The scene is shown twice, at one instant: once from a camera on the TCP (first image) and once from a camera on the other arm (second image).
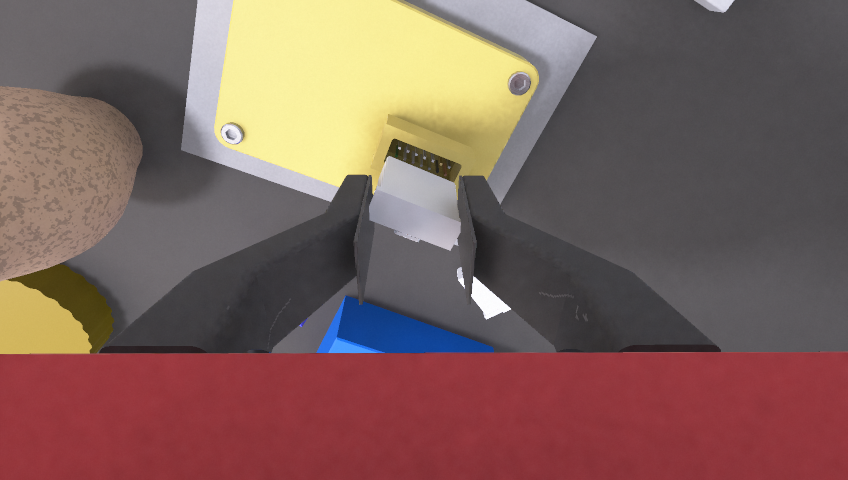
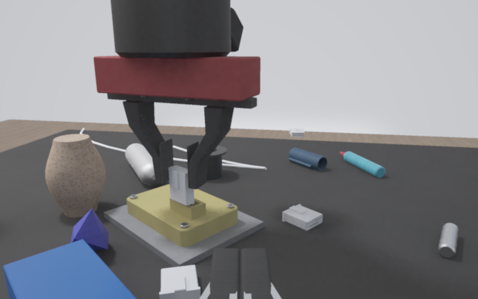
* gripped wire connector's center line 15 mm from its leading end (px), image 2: (181, 181)
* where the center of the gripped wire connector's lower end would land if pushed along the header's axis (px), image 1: (417, 178)
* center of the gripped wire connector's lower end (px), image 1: (417, 180)

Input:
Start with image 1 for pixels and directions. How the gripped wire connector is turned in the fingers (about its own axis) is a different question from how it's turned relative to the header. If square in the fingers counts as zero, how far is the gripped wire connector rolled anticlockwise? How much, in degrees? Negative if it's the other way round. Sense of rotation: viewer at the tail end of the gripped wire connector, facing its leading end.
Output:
-22.7
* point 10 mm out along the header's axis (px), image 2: (186, 188)
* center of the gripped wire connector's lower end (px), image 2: (182, 200)
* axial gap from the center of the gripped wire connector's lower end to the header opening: 1.4 mm

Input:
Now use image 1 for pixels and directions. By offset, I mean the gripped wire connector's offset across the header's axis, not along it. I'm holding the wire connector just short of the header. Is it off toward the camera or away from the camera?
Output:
It's off away from the camera.

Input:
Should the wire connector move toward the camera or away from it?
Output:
toward
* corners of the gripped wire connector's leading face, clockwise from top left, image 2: (169, 198), (178, 196), (194, 203), (186, 206)
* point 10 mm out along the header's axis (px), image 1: (423, 179)
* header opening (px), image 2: (187, 200)
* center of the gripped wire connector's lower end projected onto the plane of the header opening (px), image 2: (182, 202)

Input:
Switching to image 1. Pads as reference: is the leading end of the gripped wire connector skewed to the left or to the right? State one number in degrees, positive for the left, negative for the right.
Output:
-1.6
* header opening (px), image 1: (423, 163)

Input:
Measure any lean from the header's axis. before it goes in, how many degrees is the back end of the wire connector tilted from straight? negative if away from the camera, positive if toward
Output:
+2.2°

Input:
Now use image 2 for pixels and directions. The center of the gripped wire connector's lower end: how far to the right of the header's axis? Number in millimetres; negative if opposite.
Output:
-3.7

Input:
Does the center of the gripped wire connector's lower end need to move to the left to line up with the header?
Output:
no

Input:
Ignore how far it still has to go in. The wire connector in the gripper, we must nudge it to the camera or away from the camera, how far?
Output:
Away from the camera, 2.9 mm.

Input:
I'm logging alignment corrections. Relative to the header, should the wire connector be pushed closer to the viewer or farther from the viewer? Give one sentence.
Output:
It should be pushed farther from the viewer.
